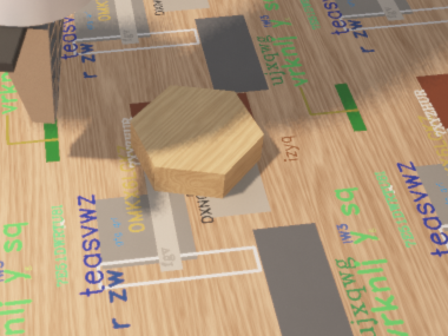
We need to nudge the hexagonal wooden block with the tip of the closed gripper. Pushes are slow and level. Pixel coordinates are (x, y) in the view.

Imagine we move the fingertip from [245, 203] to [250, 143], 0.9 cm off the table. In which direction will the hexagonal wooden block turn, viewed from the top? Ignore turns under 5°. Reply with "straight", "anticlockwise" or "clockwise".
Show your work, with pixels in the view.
In the view, it goes mostly up.
The center of mass is at [195, 139].
The push's line passes right of the center of mass.
Pushing up, right of the center of mass, turns it counterclockwise.
Answer: anticlockwise
